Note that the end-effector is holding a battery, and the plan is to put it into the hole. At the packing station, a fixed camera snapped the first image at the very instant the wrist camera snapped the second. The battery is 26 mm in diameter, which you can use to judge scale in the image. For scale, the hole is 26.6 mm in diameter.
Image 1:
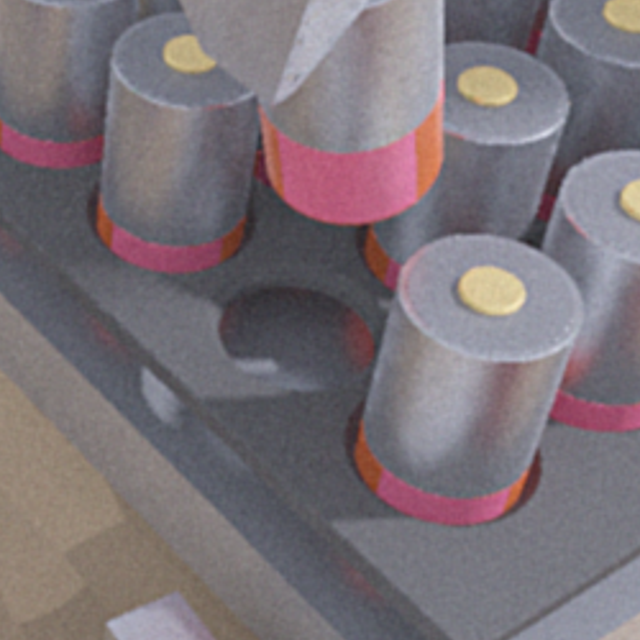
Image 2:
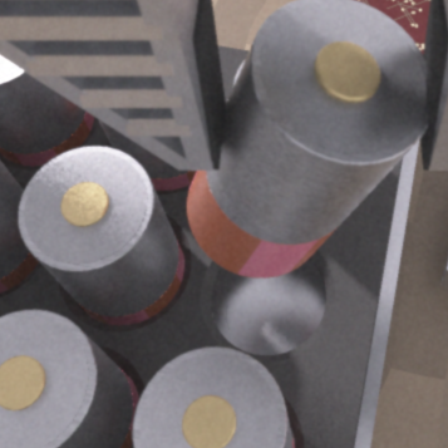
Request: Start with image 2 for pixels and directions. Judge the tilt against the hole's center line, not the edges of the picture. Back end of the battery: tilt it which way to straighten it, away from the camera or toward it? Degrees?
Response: Away from the camera, 4°
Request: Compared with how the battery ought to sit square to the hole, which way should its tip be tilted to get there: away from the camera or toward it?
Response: Toward it
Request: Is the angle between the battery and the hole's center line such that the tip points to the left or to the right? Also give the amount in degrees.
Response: 17° left
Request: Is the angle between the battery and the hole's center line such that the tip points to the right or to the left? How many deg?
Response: 17° left
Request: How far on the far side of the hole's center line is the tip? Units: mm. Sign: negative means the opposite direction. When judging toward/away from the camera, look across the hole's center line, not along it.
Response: +3.4
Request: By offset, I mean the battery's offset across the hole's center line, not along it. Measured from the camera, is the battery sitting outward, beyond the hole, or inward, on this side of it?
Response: Outward
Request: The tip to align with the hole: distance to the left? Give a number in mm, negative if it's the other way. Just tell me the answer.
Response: +1.0
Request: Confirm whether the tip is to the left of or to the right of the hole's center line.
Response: Right
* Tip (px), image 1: (353, 155)
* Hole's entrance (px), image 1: (298, 324)
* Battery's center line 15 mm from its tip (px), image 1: (349, 95)
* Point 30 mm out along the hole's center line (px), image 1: (324, 193)
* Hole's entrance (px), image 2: (267, 293)
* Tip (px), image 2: (256, 210)
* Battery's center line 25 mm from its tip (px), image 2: (294, 153)
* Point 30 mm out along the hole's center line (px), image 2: (258, 247)
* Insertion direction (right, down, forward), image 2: [0.00, 0.49, 0.87]
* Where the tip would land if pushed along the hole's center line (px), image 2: (269, 278)
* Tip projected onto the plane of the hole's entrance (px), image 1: (314, 335)
